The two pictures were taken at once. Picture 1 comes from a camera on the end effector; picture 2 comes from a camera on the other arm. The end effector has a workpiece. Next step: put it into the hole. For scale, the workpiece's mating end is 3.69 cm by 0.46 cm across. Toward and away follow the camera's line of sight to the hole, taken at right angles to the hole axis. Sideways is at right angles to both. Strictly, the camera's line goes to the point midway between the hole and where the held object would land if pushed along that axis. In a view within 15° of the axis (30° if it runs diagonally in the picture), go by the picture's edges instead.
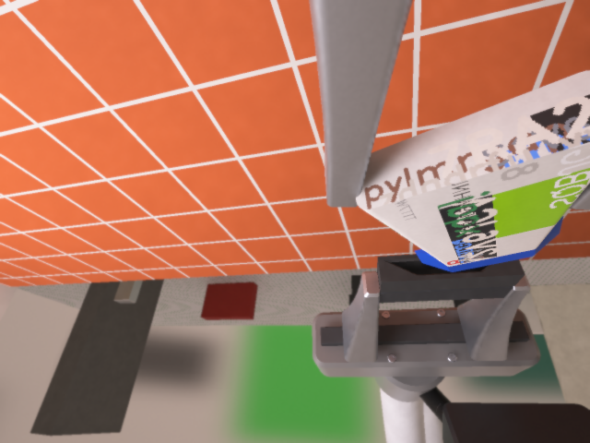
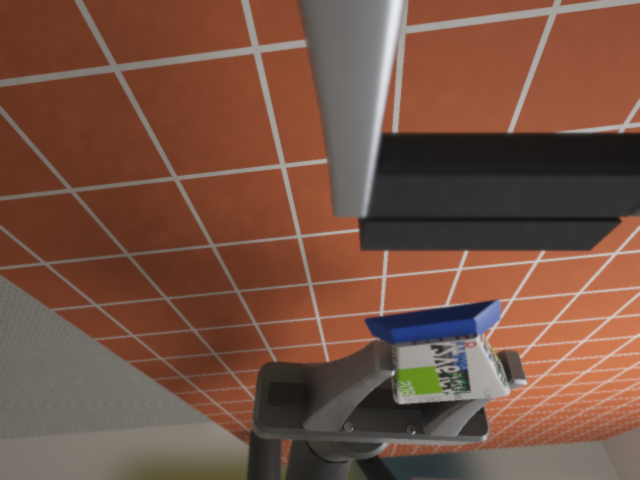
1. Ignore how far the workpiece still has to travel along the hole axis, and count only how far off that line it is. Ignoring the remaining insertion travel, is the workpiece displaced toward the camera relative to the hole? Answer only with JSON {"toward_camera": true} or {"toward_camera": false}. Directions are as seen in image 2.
{"toward_camera": true}
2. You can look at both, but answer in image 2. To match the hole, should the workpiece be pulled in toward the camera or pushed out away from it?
Pushed out
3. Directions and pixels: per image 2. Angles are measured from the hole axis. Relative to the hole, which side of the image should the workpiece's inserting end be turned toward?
Right
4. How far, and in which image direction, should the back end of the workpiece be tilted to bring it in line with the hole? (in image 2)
18.8° to the left
